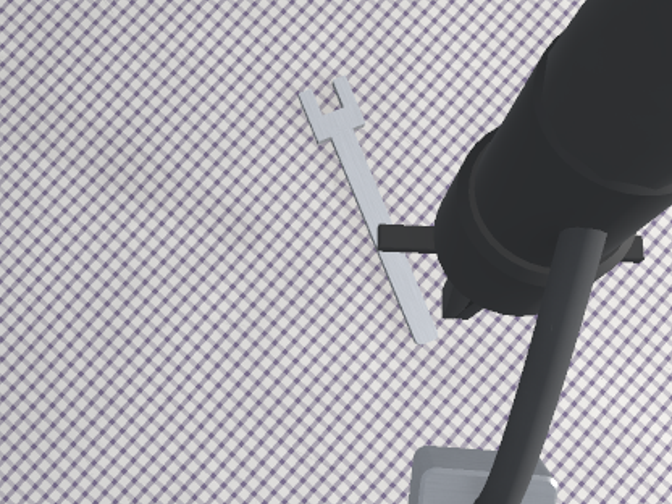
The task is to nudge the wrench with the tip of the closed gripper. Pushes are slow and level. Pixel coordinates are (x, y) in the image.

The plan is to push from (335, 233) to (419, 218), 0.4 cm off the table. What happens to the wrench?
It slides, and turns counterclockwise by about 25° (seen from above).
